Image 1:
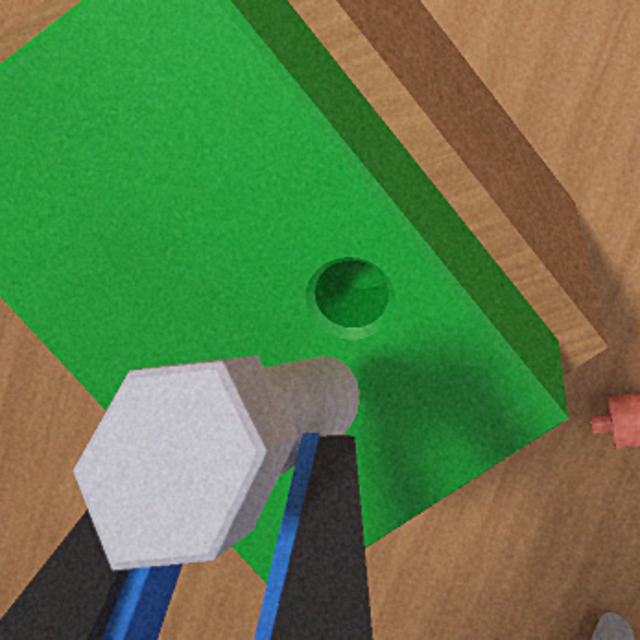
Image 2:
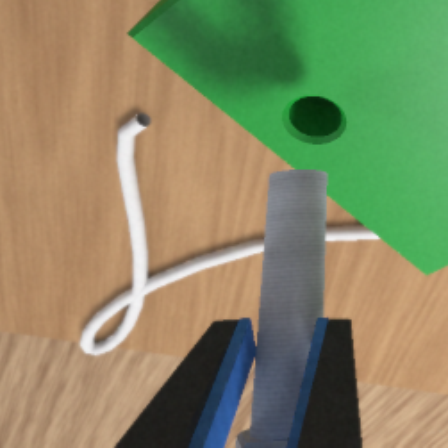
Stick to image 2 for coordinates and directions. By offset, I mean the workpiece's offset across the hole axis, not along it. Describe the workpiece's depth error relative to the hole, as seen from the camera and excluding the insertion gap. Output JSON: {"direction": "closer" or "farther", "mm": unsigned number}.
{"direction": "closer", "mm": 2.8}
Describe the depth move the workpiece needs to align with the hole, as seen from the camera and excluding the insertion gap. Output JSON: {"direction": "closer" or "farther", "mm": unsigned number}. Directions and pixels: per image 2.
{"direction": "farther", "mm": 2.8}
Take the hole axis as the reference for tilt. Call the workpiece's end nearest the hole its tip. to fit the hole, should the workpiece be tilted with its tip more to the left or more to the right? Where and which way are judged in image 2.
right
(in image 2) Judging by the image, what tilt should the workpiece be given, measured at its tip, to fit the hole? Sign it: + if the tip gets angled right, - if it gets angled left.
13°
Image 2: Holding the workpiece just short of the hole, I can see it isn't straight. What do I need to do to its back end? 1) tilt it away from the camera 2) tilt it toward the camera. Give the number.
2
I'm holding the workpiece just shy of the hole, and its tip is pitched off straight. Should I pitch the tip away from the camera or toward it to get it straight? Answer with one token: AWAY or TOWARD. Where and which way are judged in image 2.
AWAY
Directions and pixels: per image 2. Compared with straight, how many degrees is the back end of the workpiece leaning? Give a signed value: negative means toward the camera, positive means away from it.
+32°
